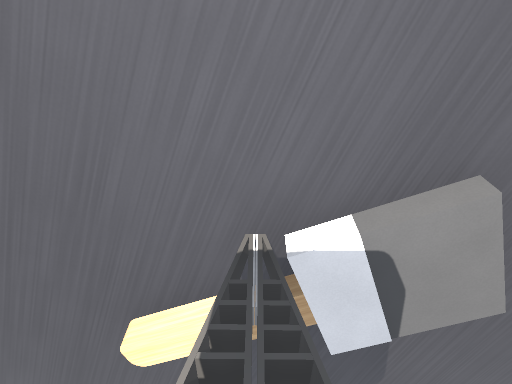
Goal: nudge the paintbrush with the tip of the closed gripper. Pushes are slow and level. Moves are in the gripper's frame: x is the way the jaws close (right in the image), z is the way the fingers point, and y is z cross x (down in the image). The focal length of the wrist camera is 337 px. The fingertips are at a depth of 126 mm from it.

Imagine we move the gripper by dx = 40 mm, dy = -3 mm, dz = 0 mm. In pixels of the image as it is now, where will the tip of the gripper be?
(365, 237)

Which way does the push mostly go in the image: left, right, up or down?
right

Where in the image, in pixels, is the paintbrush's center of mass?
(332, 291)

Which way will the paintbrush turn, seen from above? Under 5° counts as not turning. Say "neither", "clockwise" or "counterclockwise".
clockwise

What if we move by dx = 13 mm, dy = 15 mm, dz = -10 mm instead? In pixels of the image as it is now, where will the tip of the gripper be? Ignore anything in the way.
(290, 290)
